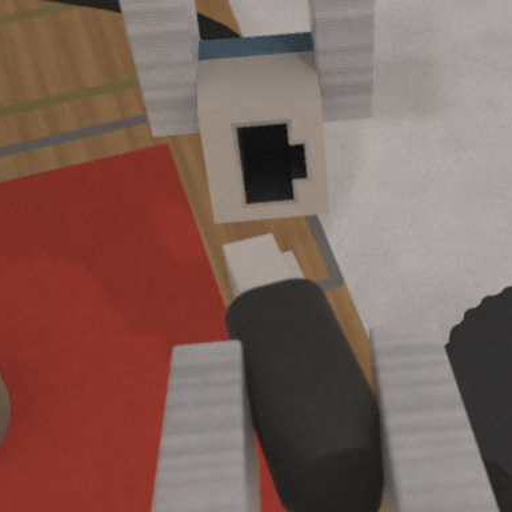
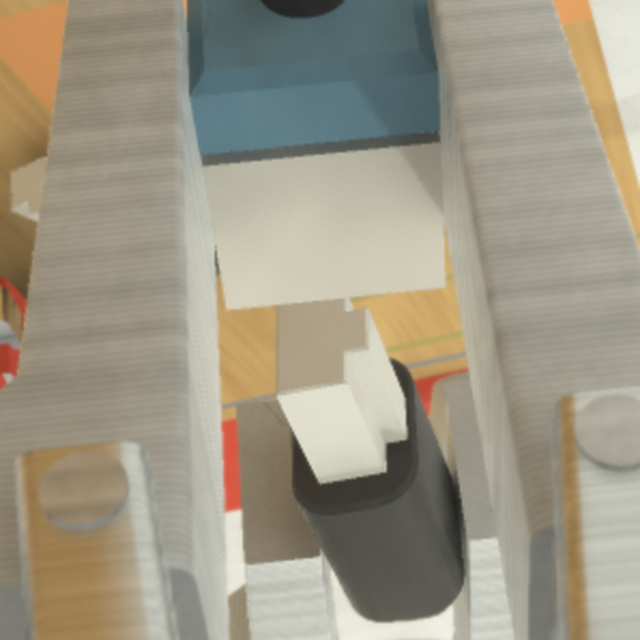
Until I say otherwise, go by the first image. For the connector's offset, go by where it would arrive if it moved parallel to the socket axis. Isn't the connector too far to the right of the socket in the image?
No
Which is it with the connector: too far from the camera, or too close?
Too far from the camera, 5 mm.
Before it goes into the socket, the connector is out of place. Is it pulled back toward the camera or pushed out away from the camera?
Pushed out
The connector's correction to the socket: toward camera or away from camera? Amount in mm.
Toward camera, 5 mm.
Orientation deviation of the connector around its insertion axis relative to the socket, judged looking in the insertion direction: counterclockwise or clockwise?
counterclockwise
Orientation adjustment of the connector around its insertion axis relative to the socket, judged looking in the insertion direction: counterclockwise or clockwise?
clockwise
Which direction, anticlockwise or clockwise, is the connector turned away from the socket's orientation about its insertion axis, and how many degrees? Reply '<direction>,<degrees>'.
anticlockwise,3
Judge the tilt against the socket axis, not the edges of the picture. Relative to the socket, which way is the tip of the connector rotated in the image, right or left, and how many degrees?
Left, 11 degrees
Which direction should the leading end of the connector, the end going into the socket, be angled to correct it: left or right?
right
